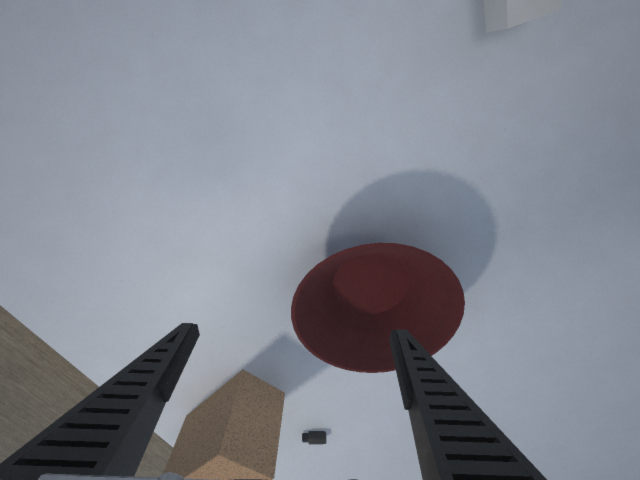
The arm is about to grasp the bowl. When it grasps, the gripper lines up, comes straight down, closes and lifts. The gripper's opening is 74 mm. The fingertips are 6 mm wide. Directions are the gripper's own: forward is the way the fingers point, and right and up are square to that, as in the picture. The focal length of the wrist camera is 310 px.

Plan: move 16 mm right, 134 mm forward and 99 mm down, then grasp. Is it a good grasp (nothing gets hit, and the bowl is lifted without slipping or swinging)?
No
